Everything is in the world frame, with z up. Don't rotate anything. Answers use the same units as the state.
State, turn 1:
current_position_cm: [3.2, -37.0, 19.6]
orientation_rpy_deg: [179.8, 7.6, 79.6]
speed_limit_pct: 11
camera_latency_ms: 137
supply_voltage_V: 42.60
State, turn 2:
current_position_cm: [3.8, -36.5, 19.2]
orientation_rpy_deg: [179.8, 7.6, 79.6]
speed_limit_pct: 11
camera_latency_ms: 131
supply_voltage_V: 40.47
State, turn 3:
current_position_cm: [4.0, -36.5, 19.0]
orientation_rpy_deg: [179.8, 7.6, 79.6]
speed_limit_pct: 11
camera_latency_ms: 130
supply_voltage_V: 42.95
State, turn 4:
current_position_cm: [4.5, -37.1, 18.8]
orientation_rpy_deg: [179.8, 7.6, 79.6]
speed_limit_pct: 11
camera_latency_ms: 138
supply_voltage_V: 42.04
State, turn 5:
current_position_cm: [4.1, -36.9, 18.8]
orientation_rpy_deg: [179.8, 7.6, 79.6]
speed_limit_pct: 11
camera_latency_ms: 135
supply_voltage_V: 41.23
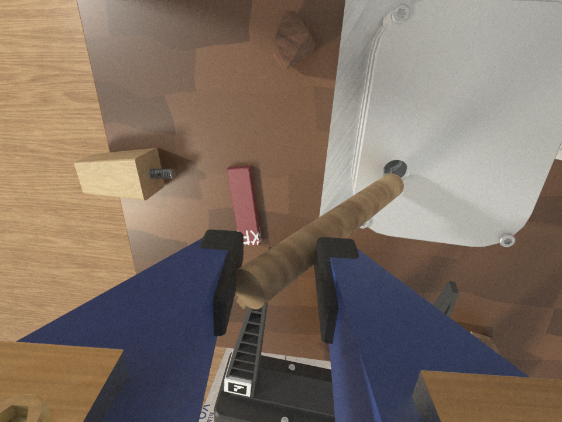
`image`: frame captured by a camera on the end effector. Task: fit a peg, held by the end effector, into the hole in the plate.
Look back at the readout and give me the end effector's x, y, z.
[4.1, -36.9, 18.8]

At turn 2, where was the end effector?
[3.8, -36.5, 19.2]

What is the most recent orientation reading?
[179.8, 7.6, 79.6]
